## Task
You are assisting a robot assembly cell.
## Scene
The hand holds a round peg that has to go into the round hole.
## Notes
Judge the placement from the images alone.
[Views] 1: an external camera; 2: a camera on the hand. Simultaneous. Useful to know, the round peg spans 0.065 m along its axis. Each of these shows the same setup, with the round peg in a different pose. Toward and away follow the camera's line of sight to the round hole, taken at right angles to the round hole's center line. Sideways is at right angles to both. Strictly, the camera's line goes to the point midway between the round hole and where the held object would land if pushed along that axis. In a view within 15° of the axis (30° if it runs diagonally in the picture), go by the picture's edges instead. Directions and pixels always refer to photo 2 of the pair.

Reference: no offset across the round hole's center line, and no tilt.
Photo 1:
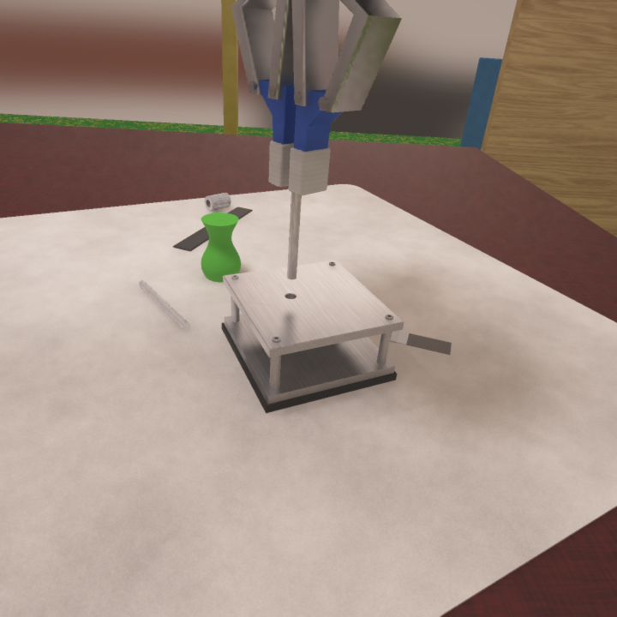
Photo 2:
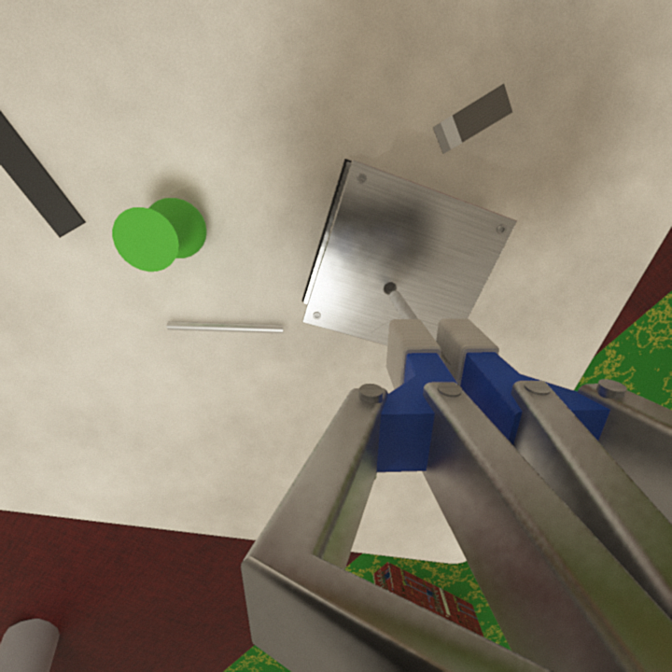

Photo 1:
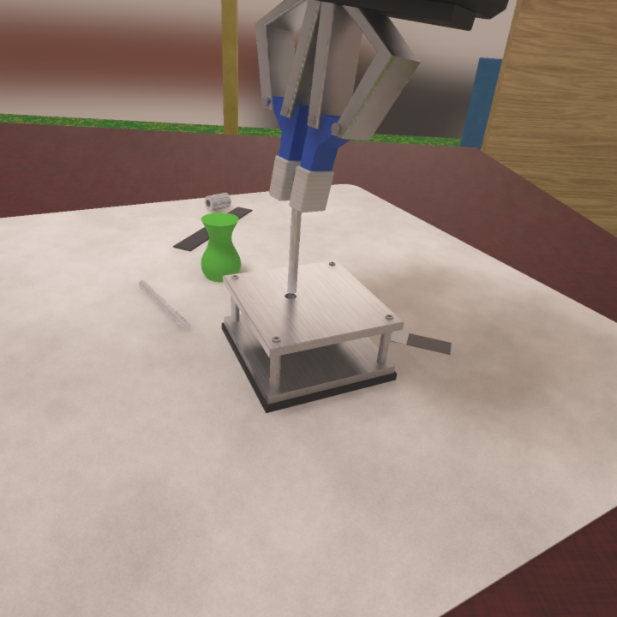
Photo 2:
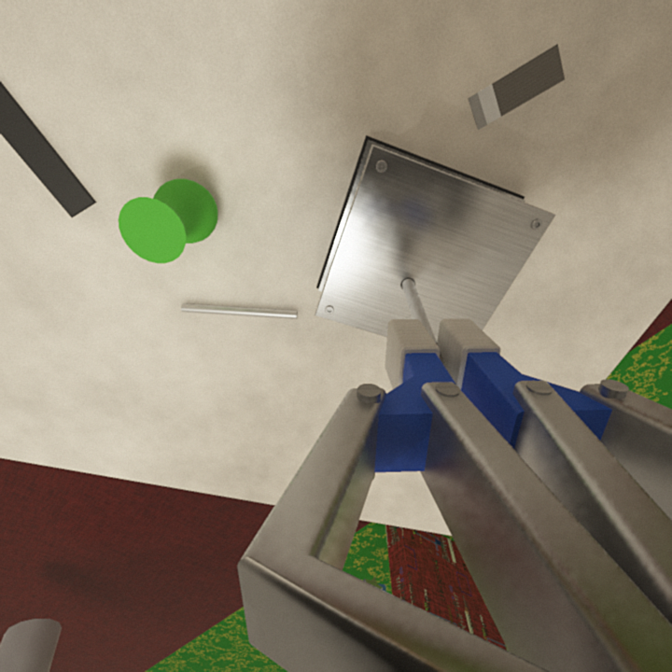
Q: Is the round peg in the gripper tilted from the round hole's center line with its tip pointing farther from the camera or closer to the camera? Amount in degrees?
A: farther, 1°
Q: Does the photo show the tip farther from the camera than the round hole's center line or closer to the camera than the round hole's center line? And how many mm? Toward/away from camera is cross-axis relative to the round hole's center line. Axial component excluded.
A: closer, 1.2 mm
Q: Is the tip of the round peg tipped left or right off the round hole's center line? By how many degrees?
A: 0°
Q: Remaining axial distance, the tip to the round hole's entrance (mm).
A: 2.3 mm

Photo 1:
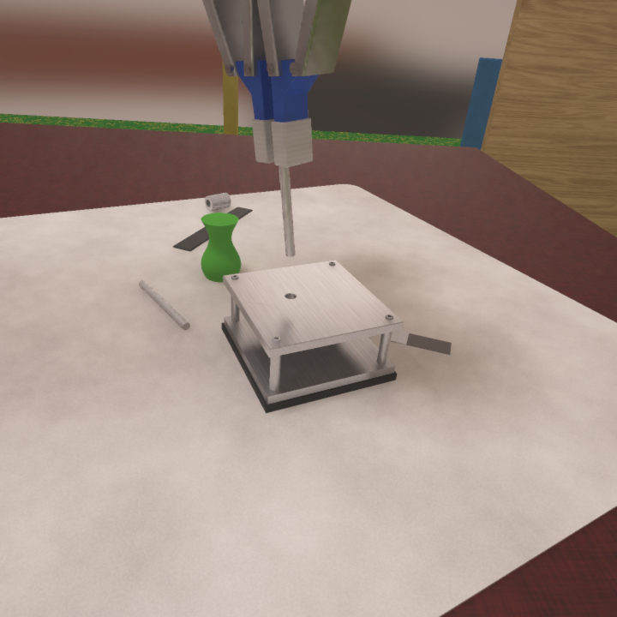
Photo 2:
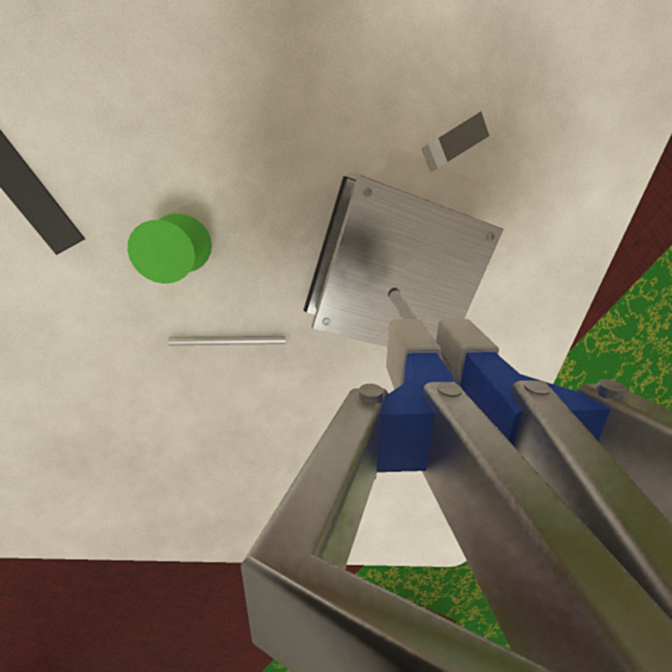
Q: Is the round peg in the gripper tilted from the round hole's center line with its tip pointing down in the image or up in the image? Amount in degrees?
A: up, 4°
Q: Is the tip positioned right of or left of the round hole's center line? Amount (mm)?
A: left, 6.6 mm
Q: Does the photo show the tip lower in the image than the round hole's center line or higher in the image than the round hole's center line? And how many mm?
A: higher, 4.2 mm
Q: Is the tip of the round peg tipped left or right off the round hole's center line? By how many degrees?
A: right, 6°
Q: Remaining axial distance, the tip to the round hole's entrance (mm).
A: 20.8 mm

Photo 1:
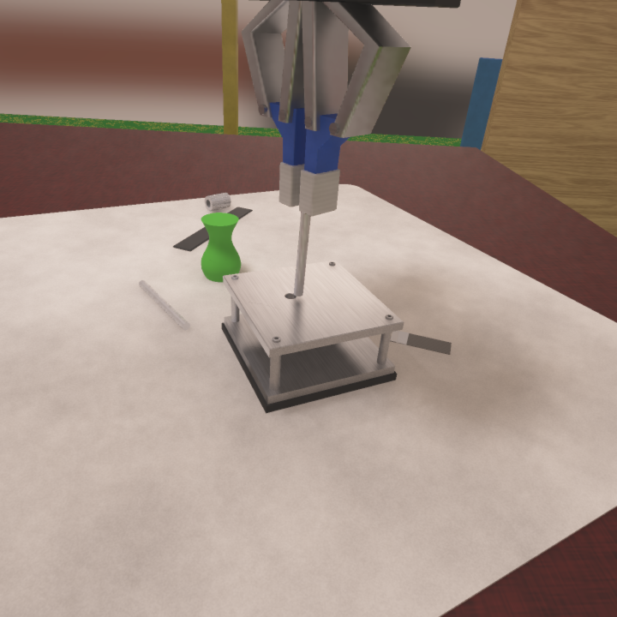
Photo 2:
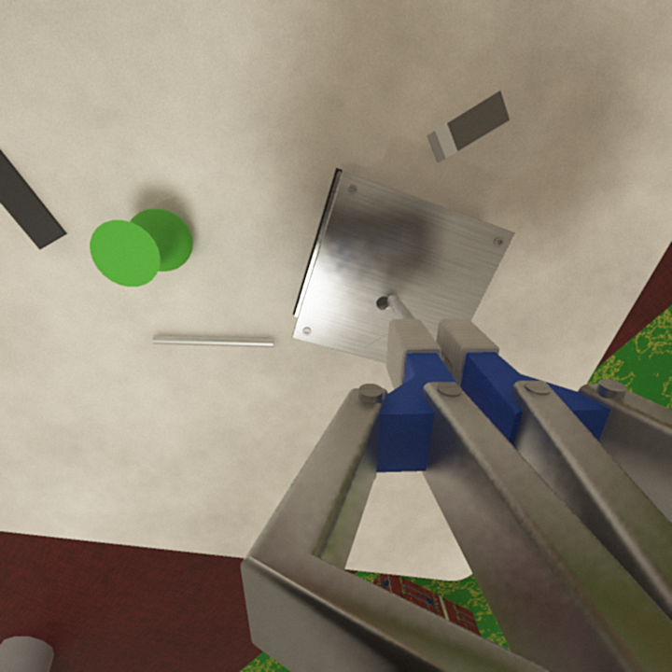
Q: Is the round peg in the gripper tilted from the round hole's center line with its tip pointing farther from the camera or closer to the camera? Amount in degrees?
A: farther, 1°
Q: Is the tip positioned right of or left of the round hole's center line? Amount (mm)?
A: right, 4.3 mm
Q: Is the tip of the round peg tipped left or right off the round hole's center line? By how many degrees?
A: left, 1°
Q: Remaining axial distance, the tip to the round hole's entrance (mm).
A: 2.3 mm

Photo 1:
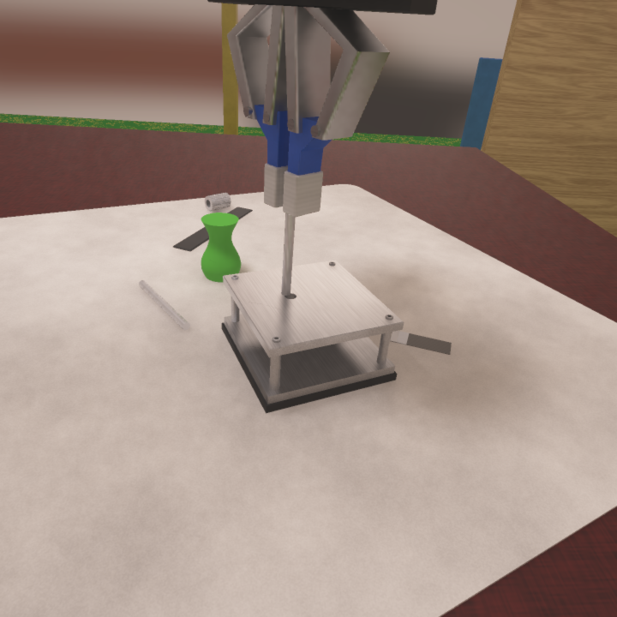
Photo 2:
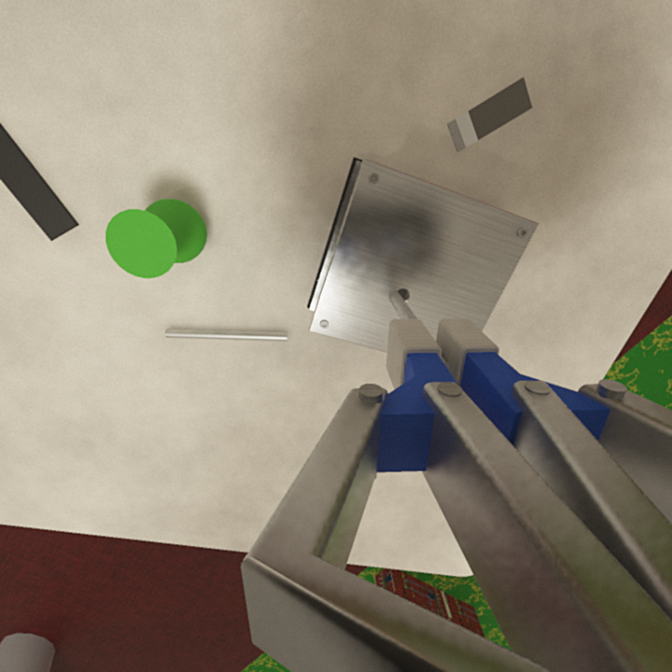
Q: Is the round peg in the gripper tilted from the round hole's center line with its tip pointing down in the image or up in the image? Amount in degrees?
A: 0°
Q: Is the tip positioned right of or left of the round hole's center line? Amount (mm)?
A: left, 3.6 mm
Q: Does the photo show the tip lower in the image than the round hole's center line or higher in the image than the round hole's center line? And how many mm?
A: lower, 0.3 mm
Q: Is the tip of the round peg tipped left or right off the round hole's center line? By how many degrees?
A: 0°
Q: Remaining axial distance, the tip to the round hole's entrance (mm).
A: 0.2 mm

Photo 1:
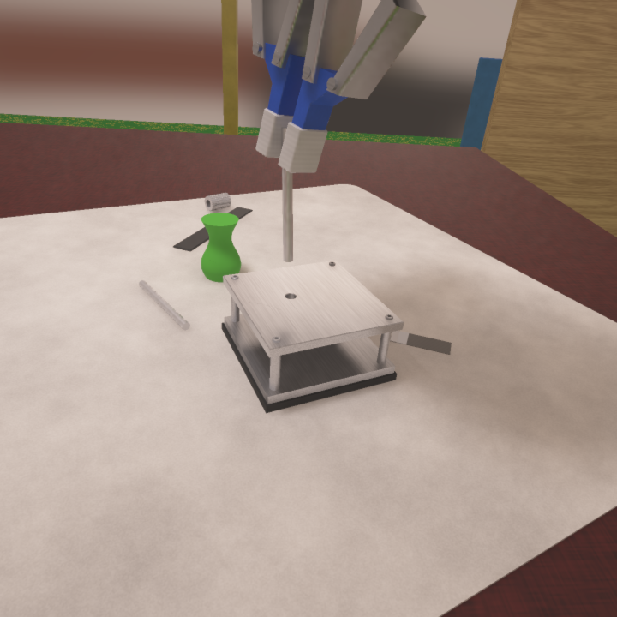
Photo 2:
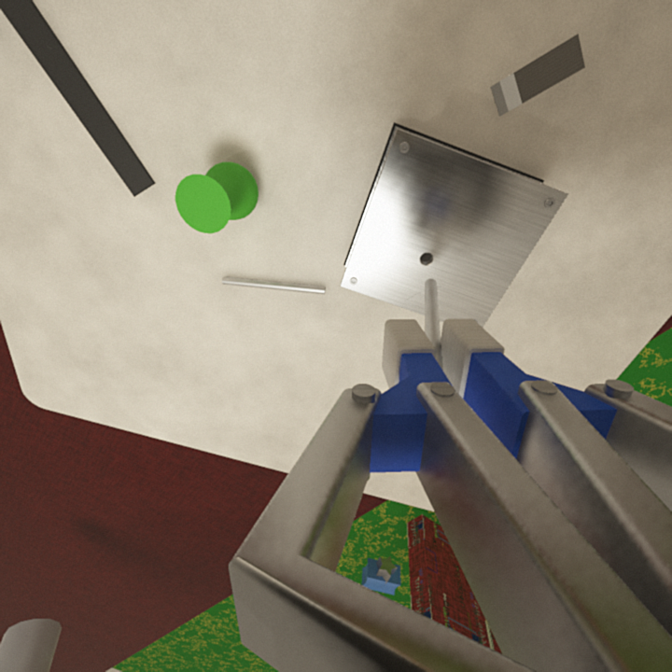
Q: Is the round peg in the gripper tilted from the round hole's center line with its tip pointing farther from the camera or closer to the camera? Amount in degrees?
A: farther, 2°
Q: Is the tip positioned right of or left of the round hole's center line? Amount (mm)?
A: left, 1.1 mm
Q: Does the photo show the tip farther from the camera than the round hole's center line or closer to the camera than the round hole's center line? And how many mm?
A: farther, 3.1 mm
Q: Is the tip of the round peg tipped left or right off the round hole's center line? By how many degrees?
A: right, 5°
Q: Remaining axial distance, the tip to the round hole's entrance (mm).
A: 22.2 mm
